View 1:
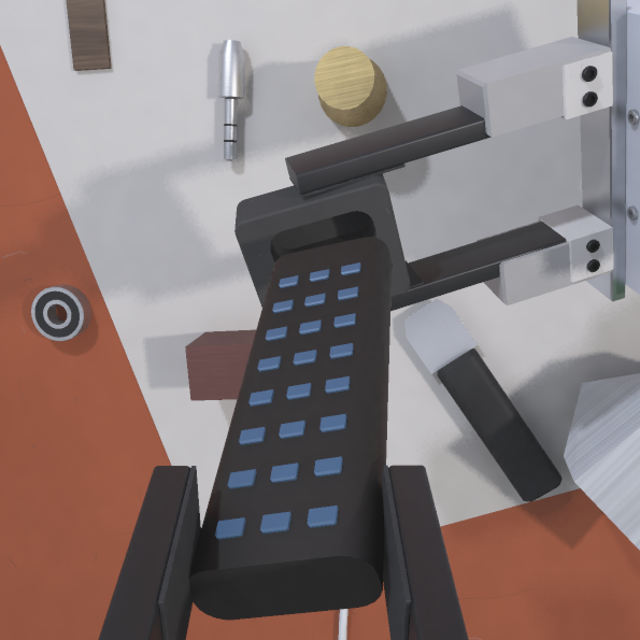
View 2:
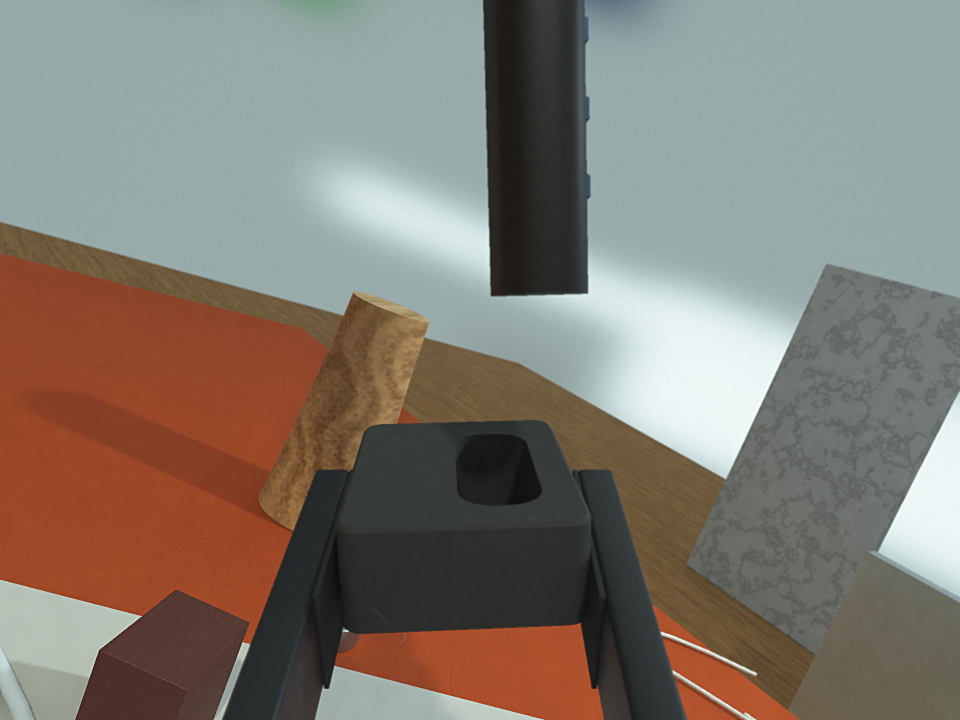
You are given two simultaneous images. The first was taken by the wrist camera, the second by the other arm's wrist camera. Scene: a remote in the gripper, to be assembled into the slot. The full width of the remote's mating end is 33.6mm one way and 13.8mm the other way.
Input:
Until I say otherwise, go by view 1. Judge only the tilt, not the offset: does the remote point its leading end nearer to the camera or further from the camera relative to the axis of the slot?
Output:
nearer
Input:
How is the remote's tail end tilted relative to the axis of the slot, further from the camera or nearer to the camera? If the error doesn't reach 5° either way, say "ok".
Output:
ok
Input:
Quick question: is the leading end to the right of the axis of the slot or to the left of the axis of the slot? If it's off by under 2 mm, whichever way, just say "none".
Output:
none
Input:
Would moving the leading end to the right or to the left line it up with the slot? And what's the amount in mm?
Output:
1.6 mm left
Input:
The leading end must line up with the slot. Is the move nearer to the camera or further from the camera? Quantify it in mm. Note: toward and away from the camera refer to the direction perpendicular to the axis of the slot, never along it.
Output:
7.3 mm further
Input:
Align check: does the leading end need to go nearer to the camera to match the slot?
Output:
no
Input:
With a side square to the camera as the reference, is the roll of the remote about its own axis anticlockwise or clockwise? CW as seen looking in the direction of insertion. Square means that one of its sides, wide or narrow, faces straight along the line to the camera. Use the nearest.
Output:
anticlockwise
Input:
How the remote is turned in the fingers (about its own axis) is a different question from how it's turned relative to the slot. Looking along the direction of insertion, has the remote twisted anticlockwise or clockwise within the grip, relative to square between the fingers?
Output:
anticlockwise
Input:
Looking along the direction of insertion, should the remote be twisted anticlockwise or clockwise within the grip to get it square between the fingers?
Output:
clockwise
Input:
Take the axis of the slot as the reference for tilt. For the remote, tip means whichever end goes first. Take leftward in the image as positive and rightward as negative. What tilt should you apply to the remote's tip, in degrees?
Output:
9°
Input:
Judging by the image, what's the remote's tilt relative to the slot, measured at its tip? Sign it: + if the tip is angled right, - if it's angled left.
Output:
9°
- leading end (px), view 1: [332, 266]
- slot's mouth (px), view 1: [323, 241]
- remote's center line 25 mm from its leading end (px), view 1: [324, 315]
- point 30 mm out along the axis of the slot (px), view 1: [329, 285]
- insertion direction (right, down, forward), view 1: [-0.05, -0.56, 0.83]
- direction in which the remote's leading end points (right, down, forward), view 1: [0.09, -0.59, 0.80]
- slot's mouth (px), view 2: [494, 465]
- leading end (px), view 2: [534, 295]
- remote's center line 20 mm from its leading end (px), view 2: [532, 178]
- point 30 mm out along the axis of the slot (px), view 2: [494, 308]
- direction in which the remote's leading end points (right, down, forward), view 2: [0.03, 1.00, 0.09]
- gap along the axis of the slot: 32.6 mm
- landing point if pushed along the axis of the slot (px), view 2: [533, 469]
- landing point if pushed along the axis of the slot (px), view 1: [325, 220]
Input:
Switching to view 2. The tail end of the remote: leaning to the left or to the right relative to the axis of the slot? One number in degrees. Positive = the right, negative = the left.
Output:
-1
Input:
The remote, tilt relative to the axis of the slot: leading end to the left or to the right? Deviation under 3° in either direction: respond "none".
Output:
none
